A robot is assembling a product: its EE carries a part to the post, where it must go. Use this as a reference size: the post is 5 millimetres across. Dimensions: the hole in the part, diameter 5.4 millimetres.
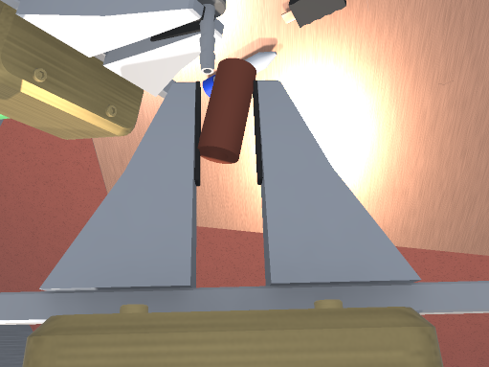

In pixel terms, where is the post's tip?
[207, 71]
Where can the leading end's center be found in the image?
[237, 68]
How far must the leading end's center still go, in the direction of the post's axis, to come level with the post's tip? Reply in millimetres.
6.3 mm
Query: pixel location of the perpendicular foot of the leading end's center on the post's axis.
[207, 89]
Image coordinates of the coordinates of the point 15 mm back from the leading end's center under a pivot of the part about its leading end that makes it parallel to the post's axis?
[239, 117]
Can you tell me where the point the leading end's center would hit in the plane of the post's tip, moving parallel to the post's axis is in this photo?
[236, 50]
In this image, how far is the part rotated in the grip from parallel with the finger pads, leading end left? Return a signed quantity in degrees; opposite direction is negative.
-13
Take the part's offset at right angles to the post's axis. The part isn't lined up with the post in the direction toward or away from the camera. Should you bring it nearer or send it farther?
Farther
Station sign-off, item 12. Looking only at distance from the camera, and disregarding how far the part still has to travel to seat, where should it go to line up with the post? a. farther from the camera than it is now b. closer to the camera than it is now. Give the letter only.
a
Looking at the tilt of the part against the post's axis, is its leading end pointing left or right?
Right
